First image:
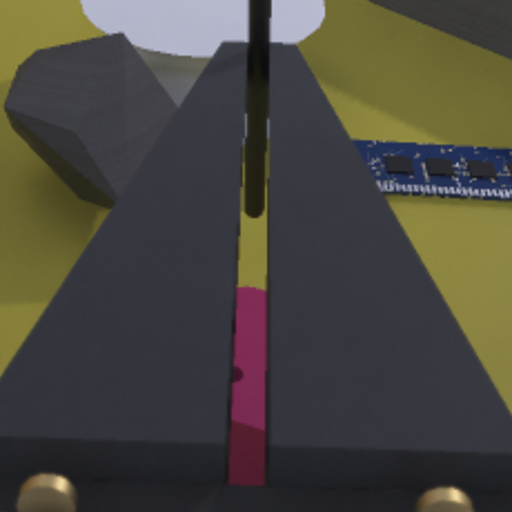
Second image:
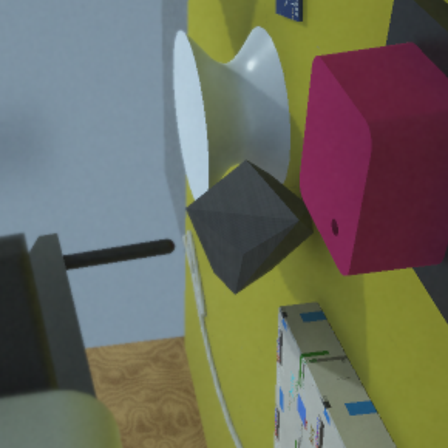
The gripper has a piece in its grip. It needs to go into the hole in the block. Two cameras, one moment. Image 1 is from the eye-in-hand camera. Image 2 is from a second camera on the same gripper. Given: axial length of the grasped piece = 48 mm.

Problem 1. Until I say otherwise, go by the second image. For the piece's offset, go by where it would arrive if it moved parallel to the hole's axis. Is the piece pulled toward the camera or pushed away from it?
pulled
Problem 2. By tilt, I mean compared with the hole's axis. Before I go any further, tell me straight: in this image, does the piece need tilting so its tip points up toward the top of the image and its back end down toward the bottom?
No
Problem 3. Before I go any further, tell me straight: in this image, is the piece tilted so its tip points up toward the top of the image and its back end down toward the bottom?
Yes
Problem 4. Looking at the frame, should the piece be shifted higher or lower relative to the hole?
Lower
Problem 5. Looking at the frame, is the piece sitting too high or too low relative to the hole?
Too high
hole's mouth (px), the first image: (232, 374)
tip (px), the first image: (253, 216)
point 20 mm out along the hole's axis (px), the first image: (237, 299)
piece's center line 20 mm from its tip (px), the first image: (256, 127)
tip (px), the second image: (174, 245)
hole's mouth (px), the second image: (334, 227)
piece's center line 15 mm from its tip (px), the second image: (118, 254)
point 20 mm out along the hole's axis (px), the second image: (258, 237)
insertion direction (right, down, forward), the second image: [0.99, -0.13, -0.06]
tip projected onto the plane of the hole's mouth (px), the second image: (337, 223)
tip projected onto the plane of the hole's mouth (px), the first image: (241, 381)
